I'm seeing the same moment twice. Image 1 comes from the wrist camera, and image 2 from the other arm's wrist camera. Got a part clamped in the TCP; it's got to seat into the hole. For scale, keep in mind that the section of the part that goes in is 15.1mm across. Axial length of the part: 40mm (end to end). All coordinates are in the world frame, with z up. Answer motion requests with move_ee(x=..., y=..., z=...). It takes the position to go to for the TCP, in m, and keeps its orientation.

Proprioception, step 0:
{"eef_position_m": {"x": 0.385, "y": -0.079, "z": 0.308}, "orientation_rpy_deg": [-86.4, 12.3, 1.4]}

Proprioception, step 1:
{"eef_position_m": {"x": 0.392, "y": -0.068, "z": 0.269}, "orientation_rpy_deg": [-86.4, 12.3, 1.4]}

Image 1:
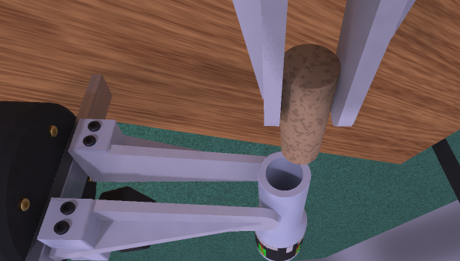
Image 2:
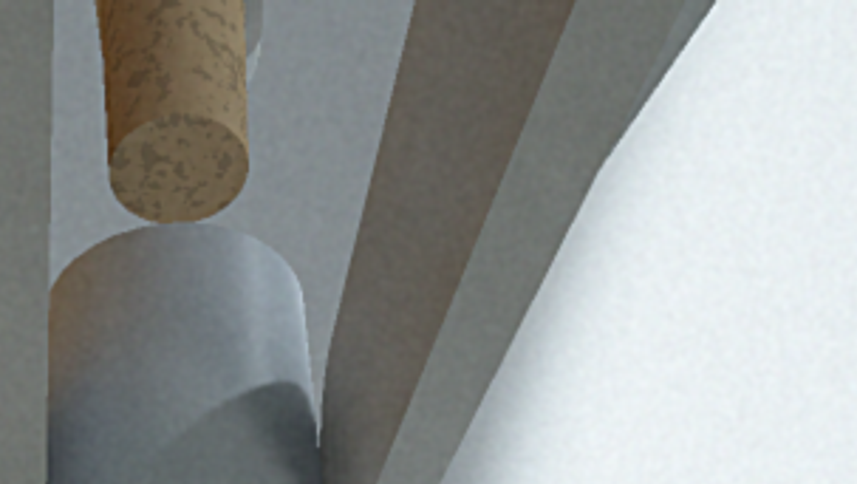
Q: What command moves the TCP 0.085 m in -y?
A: move_ee(x=0.392, y=-0.153, z=0.269)
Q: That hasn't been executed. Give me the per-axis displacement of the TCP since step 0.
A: {"x": 0.007, "y": 0.011, "z": -0.039}
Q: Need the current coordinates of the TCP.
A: {"x": 0.392, "y": -0.068, "z": 0.269}
